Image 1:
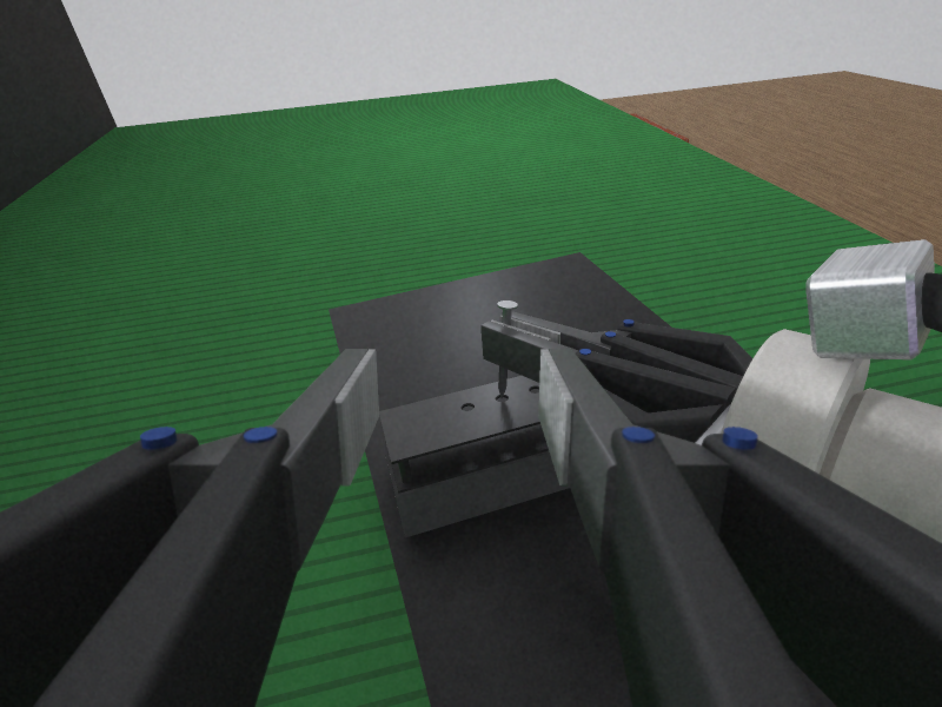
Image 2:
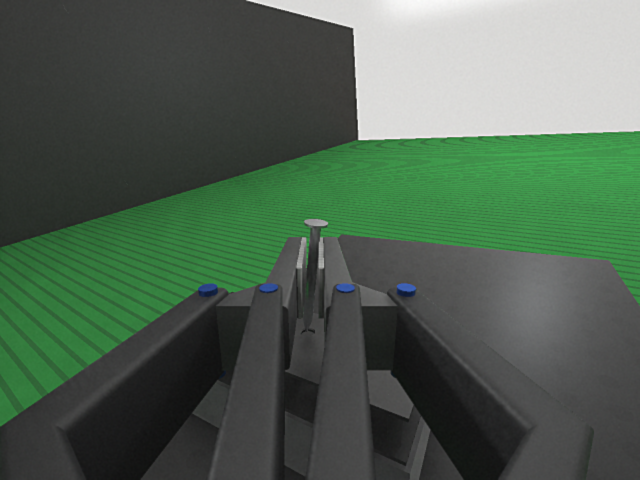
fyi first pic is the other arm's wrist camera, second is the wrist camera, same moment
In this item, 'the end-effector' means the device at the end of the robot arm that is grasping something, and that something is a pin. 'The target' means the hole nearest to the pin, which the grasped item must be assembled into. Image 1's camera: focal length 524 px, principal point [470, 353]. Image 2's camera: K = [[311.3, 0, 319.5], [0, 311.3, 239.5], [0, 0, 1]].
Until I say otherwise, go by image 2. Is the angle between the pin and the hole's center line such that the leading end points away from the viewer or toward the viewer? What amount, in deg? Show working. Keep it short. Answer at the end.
If it were straight, the pin would be seen about 57° from end-on
It's seen about 53° from end-on
Its rear end leans 57 - 53 = 4° toward the viewer, so its leading end points away from the viewer
=> 4° away
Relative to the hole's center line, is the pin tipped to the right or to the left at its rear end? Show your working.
Leading end at [306, 331]
50 mm back along its center line: [315, 227]
If it were straight, that would be at [300, 224]
The difference has a component of 14.5 px to the right
At about 2.48 px/mm, that's 14.5 / 2.48 = 5.8 mm
Its rear end leans asin(5.8 / 50) = 7° that way, so its leading end points to the left
=> Right
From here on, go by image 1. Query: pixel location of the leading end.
[501, 398]
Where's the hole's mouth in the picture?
[501, 398]
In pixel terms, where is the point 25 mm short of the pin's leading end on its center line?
[504, 355]
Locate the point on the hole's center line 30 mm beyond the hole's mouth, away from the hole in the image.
[497, 347]
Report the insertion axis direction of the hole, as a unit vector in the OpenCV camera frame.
[0.10, 0.86, 0.49]
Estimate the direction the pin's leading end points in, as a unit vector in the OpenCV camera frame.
[-0.03, 0.89, 0.45]
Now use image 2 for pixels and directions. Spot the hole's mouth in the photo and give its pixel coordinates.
[307, 331]
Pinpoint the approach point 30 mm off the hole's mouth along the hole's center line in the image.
[304, 270]
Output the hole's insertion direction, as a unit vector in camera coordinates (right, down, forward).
[0.03, 0.96, 0.29]
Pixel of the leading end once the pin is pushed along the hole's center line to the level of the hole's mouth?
[306, 332]
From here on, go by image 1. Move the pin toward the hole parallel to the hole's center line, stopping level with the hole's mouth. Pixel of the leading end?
[501, 398]
